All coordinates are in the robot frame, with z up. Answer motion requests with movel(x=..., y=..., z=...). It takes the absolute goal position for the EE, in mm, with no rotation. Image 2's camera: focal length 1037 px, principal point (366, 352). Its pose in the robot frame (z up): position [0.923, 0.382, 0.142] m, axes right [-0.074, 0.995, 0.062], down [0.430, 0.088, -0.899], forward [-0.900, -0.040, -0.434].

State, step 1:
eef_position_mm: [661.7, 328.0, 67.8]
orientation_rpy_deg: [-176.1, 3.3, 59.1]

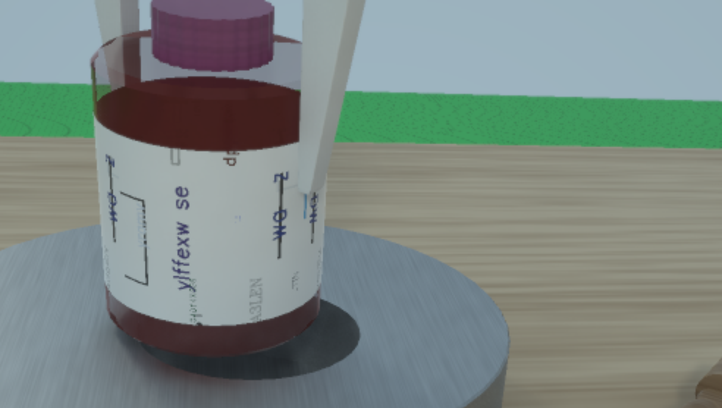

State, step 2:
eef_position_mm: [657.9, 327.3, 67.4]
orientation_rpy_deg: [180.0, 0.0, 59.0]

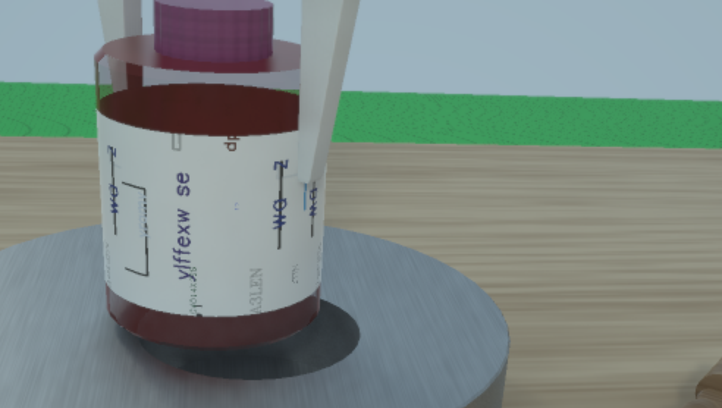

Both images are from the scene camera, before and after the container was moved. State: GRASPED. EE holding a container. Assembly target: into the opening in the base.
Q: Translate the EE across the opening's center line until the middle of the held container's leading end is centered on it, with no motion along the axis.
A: movel(x=665.4, y=338.7, z=67.4)
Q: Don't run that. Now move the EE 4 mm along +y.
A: movel(x=657.9, y=331.3, z=67.4)
